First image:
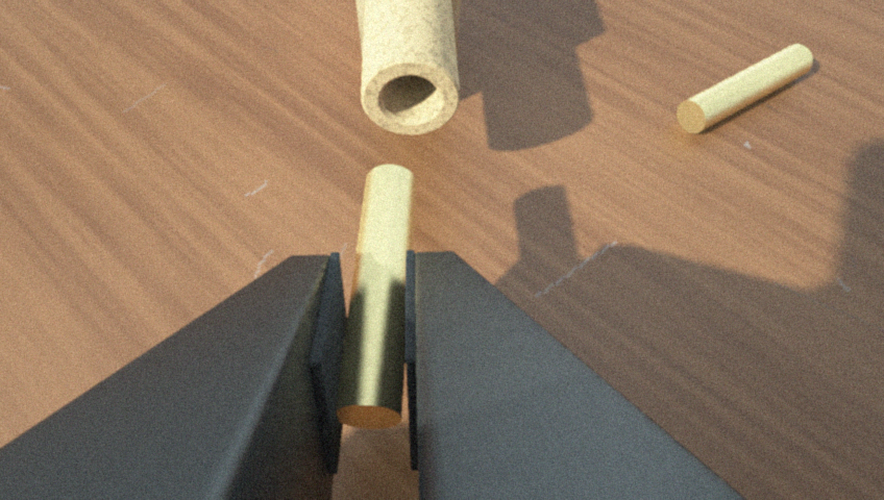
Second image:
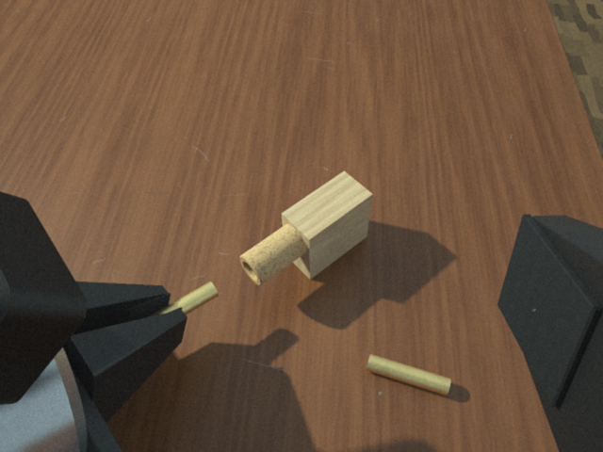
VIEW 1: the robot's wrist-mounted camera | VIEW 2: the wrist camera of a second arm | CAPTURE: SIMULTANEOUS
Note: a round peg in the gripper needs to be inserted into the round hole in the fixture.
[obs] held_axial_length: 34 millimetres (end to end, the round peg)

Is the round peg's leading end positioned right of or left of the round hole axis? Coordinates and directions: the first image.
left
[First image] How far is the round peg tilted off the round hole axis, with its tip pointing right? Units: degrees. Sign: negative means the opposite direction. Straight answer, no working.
4
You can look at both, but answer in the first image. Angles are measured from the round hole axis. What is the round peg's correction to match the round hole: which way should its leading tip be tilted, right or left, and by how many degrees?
Left, 4 degrees
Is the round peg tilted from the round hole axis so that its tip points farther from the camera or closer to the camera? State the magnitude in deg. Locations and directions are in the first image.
3° farther
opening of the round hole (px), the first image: [410, 101]
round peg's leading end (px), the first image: [391, 182]
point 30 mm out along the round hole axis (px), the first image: [414, 264]
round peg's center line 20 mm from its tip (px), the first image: [379, 305]
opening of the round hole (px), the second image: [249, 271]
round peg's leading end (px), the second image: [214, 288]
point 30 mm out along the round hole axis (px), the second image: [191, 312]
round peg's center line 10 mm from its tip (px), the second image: [193, 300]
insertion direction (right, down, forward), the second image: [0.76, -0.53, 0.37]
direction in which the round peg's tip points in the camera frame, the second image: [0.81, -0.46, 0.38]
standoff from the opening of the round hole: 0.017 m
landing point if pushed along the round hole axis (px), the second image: [245, 266]
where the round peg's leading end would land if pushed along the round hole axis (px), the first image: [391, 100]
